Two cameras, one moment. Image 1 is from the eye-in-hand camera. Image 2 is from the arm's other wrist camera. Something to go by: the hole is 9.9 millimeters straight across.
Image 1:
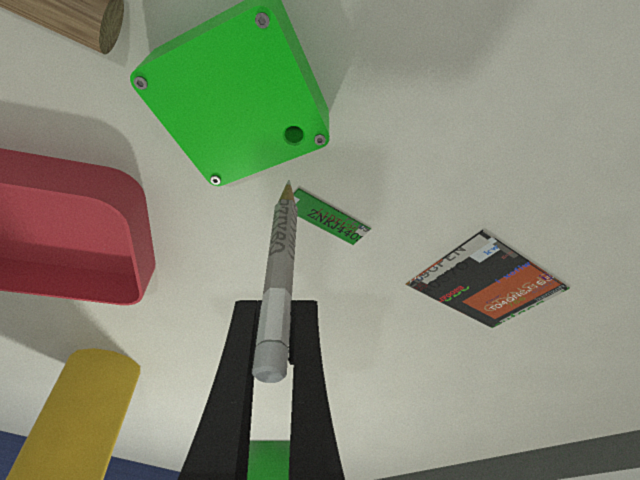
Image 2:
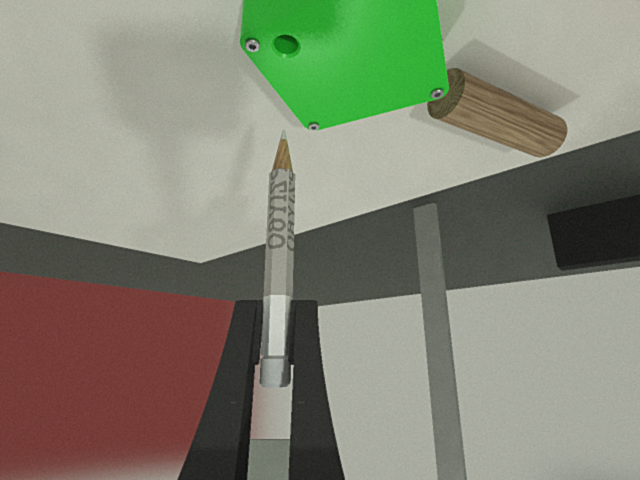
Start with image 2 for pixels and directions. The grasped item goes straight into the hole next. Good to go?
Yes. It's lined up and straight, so push it straight in.
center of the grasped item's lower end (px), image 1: (289, 180)
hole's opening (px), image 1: (294, 135)
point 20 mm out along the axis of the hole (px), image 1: (291, 156)
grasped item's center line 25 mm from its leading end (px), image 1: (285, 218)
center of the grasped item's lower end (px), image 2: (283, 130)
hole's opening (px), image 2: (286, 46)
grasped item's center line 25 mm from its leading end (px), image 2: (281, 191)
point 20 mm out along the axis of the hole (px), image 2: (284, 87)
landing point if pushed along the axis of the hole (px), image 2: (286, 47)
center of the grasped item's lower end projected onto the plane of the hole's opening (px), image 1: (293, 135)
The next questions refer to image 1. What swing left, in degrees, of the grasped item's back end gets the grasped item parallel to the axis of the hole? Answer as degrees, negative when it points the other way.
0
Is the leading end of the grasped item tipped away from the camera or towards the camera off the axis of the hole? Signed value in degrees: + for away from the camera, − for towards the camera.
0
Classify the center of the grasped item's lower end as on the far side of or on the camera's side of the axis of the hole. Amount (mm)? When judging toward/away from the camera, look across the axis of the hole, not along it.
0.1 mm to the camera's side
